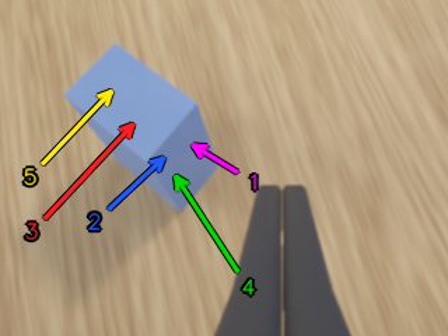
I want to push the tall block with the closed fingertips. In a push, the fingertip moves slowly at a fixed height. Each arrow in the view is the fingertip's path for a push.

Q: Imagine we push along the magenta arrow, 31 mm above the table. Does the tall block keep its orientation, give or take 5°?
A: No.
